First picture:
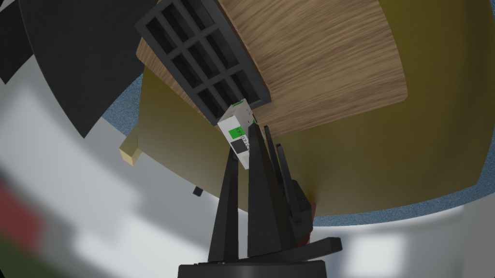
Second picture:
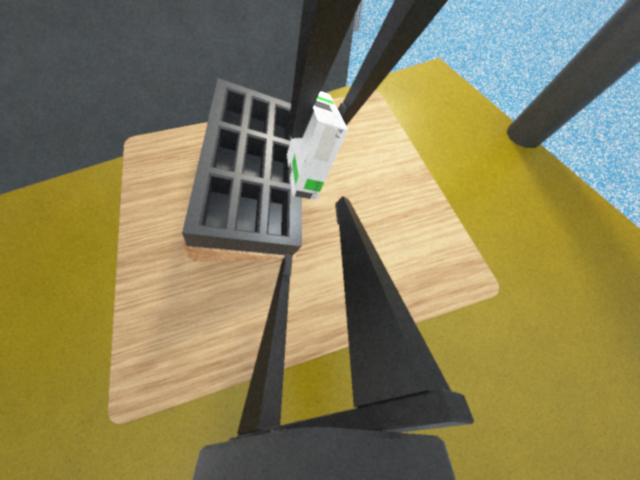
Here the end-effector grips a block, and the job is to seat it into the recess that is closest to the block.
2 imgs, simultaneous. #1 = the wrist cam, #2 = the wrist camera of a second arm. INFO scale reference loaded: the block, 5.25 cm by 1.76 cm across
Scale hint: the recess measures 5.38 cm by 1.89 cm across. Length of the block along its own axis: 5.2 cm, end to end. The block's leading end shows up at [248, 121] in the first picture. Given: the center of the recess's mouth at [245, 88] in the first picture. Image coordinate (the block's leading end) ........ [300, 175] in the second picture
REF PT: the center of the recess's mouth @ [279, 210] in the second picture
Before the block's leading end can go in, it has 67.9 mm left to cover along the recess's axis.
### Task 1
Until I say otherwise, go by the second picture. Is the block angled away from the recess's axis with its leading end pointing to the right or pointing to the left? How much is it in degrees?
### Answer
7° right

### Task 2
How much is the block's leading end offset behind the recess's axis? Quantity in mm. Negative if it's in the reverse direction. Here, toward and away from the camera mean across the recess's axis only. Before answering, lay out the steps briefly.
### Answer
The second picture: leading end at [300, 175], recess at [279, 210]
The first picture: leading end at [248, 121], recess at [245, 88]
Let g be the gap along the axis, d the offset away from the second picture's camera, and s the offset to the right in the second picture
s ≈ 3.2 mm
In the second picture it looks 30.8 mm out along the axis: 0.53 g + 0.85 d - 0.01 s = 30.8
In the first picture it looks 36.9 mm out along the axis: 0.47 g - 0.88 d - 0.12 s = 36.9
Solving: g = 67.9 mm, d = -6.1 mm
So: -6.1

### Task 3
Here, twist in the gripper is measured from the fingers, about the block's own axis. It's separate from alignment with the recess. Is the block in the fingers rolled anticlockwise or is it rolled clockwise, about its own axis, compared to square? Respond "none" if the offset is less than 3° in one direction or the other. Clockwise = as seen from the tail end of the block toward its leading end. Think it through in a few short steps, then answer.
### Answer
Across its leading end, its midline runs from [289, 173] to [311, 178]
Square in the fingers, that would run from [290, 176] to [309, 175]
So it's rolled about 25° clockwise
So: clockwise

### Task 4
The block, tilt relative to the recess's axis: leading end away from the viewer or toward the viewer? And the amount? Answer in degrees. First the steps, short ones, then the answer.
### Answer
If it were straight, the block would be seen about 42° from end-on
It's seen about 58° from end-on
Its tail end leans 58 - 42 = 16° away from the viewer, so its leading end points toward the viewer
So: 16° toward

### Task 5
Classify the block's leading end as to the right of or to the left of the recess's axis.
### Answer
right

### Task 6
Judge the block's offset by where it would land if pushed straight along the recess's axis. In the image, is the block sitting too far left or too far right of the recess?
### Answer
Right
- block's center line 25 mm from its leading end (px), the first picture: [245, 131]
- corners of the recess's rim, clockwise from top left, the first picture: [230, 76], [242, 70], [259, 100], [248, 105]
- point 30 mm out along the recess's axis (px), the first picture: [245, 99]
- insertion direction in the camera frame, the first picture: [-0.01, -0.70, 0.72]
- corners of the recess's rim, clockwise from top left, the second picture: [271, 186], [288, 190], [287, 235], [268, 232]
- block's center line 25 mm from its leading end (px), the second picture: [311, 145]
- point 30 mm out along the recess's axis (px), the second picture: [286, 194]
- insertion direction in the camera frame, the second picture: [-0.38, 0.38, 0.84]
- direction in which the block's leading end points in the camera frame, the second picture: [-0.34, 0.64, 0.69]
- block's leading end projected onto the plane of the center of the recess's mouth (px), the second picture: [279, 216]
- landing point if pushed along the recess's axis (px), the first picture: [248, 92]

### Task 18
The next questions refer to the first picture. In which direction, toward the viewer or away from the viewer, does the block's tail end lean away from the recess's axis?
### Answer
toward

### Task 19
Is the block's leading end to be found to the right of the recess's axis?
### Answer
yes

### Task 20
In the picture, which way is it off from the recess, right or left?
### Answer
right
